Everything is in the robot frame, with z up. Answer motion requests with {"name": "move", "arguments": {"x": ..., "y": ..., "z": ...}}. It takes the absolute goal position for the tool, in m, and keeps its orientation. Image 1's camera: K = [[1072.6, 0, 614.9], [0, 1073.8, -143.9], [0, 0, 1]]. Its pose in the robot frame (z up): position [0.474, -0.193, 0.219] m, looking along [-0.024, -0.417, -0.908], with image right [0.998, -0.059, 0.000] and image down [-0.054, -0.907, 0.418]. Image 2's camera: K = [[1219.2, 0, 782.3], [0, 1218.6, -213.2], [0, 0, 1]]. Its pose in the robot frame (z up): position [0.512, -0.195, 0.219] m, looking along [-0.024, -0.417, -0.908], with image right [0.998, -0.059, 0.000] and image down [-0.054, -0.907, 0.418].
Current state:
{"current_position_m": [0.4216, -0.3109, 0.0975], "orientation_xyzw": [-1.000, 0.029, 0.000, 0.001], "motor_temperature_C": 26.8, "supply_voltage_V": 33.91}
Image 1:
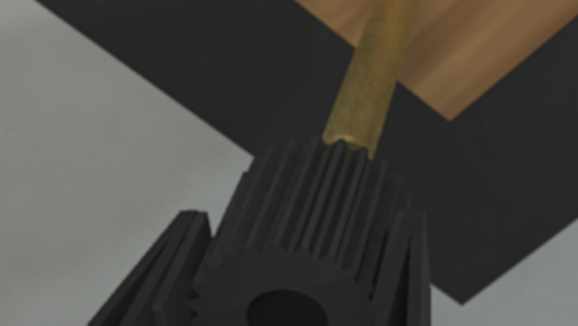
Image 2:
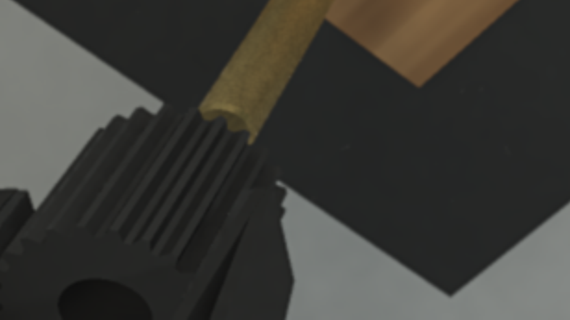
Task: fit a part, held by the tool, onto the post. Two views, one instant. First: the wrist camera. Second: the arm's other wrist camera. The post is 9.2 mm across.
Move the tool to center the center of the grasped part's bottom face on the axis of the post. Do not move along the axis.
{"name": "move", "arguments": {"x": 0.4215, "y": -0.3116, "z": 0.0975}}
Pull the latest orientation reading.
[-1.000, 0.029, 0.000, 0.001]
